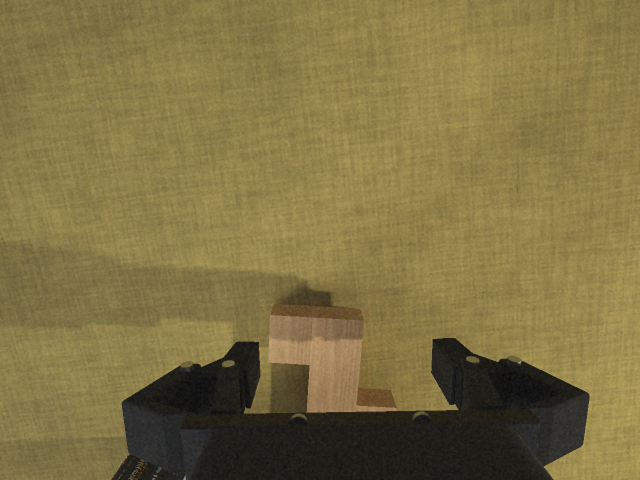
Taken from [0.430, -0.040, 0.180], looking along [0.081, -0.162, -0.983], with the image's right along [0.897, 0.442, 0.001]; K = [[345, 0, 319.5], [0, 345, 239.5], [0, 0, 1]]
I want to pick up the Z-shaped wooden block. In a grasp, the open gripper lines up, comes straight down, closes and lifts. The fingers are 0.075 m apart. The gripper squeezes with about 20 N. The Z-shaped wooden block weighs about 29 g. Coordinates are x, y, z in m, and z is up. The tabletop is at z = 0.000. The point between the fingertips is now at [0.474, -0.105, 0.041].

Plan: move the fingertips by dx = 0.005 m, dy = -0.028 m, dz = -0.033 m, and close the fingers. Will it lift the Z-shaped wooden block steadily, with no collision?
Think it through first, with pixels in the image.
Open fingertips: [257, 374] and [395, 372]
Their height above the table: 0.009 m
Way in: clear.
The fingers overlap it by 0.007 m from their tips.
Width at the pads: 0.026 m
Once gripped, the pads press on it head-on.
Weight: about 29 g
Center of mass: [332, 376], 0.003 m horizontally from the middle of where it's gripped
The pads can hold that.
Answer: Yes

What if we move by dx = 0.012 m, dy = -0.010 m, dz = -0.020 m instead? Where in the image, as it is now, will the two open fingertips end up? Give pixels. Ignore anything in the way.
[280, 363] and [430, 361]

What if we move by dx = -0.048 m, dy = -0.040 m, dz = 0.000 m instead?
[123, 389] and [292, 386]

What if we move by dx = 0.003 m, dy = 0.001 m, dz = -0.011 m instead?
[269, 347] and [429, 344]
